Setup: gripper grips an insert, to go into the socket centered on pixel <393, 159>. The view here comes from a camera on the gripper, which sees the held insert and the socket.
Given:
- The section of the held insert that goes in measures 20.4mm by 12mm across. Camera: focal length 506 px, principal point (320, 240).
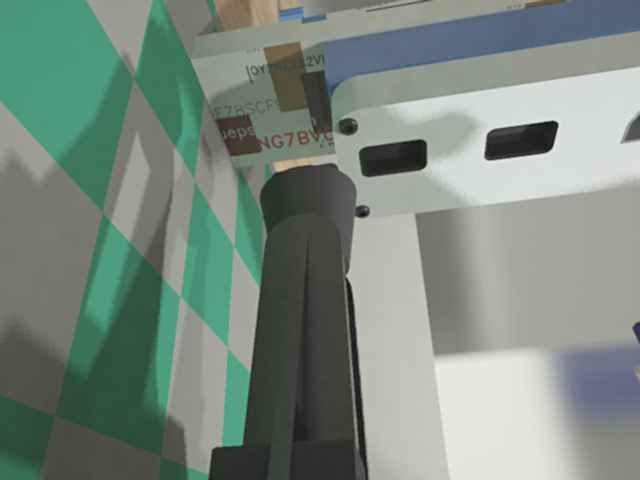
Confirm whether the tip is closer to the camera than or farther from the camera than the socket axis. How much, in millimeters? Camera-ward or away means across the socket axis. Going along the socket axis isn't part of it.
11 mm closer
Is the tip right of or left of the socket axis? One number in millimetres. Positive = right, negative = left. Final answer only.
-28
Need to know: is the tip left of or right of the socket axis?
left
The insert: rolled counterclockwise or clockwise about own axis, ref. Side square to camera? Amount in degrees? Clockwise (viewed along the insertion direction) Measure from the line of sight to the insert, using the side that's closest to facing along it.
8° counterclockwise
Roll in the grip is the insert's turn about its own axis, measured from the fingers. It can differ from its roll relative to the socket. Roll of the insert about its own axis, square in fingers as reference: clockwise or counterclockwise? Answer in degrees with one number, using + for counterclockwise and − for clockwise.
0
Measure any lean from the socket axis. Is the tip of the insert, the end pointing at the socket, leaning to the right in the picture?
No
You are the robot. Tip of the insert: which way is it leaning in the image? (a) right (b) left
b
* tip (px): (307, 180)
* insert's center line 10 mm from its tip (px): (308, 204)
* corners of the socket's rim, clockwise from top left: (360, 149), (424, 140), (424, 168), (364, 176)
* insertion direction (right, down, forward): [-0.02, -0.78, 0.62]
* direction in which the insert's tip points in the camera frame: [-0.06, -0.78, 0.63]
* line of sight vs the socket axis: 43°
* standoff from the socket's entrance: 17 mm
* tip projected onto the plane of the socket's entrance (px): (307, 143)
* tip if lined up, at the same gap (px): (399, 196)
